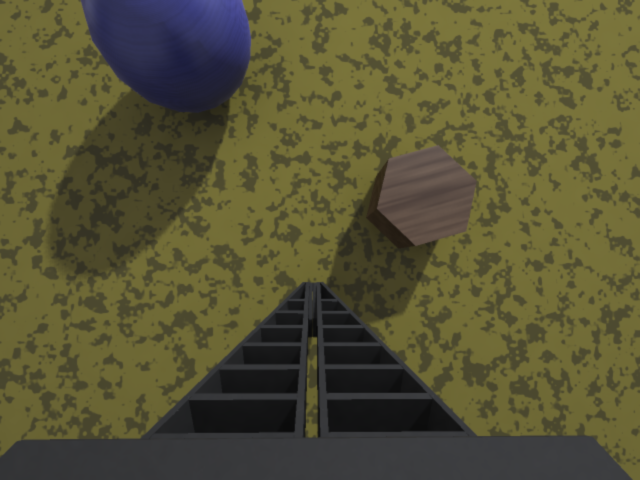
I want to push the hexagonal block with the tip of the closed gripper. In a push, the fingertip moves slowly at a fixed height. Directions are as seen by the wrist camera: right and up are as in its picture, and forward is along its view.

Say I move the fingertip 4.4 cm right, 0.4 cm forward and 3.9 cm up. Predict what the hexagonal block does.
It slides along with almost no turn.

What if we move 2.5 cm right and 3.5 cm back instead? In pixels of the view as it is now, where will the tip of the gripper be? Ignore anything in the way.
(371, 305)
